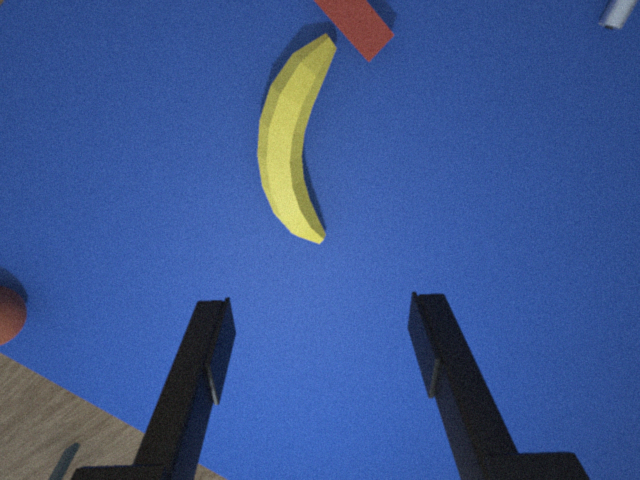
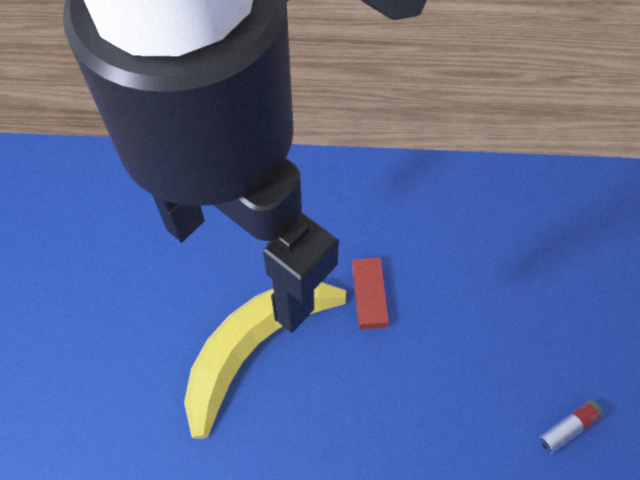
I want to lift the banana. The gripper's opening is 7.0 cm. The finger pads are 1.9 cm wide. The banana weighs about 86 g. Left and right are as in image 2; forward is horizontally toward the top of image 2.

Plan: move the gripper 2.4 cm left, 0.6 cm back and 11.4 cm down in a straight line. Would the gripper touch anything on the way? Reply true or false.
false
